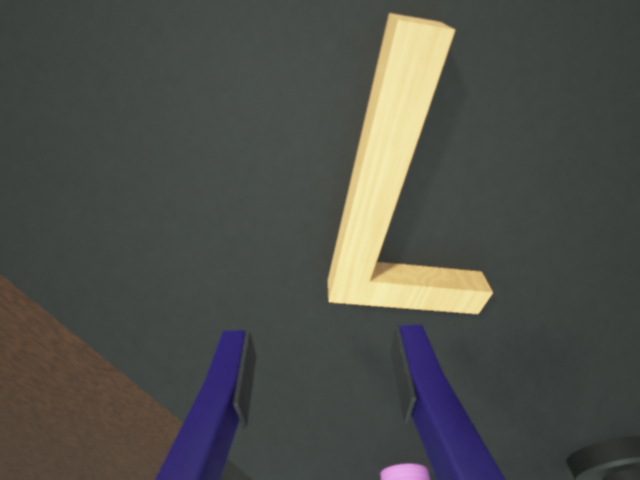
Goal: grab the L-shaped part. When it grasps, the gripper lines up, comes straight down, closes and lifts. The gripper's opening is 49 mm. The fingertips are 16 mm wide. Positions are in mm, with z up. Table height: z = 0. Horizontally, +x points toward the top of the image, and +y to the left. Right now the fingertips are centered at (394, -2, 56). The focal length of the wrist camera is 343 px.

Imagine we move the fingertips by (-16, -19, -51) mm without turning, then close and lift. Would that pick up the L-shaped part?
No.

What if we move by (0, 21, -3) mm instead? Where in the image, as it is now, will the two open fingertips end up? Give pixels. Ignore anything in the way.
(194, 337) and (331, 333)

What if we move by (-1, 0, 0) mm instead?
(254, 345) and (391, 341)

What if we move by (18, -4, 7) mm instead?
(257, 328) and (418, 323)

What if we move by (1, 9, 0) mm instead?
(226, 341) and (366, 337)

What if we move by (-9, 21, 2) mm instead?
(198, 364) and (333, 359)

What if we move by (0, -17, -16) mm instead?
(303, 307) and (428, 303)

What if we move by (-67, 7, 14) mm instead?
(252, 457) and (362, 453)
